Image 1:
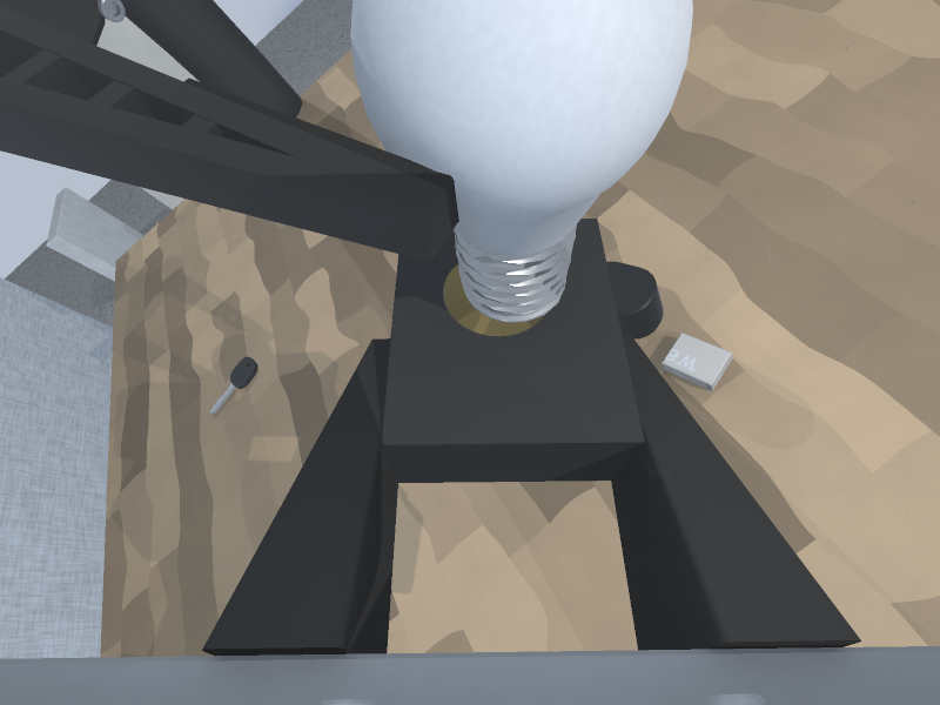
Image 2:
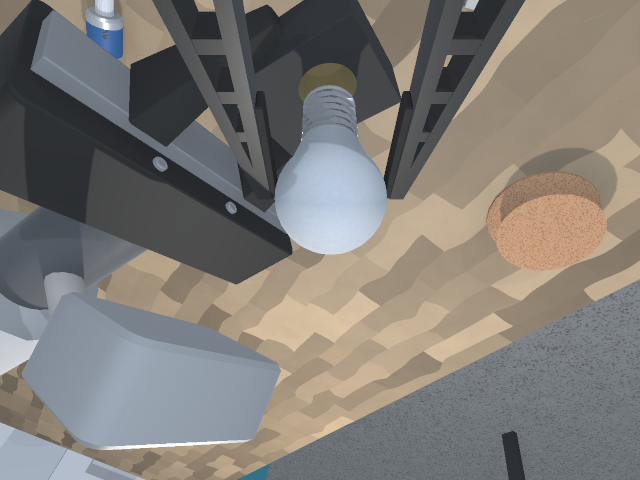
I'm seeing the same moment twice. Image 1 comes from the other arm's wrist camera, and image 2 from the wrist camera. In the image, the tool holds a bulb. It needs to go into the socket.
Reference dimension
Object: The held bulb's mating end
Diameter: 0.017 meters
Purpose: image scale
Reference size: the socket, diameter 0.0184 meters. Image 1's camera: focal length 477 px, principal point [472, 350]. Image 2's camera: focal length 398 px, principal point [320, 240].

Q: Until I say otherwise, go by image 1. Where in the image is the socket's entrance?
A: [496, 291]
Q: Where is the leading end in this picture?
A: [513, 280]
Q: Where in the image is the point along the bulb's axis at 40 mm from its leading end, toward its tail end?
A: [516, 8]
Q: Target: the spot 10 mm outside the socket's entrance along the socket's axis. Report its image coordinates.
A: [499, 250]
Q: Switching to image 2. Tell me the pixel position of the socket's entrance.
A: [327, 88]
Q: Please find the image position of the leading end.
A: [329, 105]
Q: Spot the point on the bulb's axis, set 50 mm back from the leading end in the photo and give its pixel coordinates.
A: [331, 244]
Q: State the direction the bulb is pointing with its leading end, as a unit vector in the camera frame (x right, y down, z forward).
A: [0.00, -0.87, 0.49]
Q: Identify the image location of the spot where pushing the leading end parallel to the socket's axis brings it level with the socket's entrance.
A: [327, 95]
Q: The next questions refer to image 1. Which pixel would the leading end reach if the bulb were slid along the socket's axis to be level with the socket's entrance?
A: [511, 298]
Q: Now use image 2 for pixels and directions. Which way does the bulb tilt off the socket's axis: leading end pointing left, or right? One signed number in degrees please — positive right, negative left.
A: 6
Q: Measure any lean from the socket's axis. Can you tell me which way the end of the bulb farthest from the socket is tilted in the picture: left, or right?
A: Left
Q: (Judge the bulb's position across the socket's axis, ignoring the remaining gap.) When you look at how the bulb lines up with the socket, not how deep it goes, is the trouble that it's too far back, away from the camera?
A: Yes
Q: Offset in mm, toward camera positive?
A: -3 mm
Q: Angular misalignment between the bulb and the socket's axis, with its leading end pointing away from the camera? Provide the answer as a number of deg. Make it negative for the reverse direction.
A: 2
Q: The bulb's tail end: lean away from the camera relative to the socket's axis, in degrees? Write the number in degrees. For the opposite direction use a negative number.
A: -2
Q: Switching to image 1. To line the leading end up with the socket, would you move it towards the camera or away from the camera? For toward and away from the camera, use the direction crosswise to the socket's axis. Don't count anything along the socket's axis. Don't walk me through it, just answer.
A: away
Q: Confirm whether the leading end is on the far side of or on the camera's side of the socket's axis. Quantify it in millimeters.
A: camera's side, 1 mm
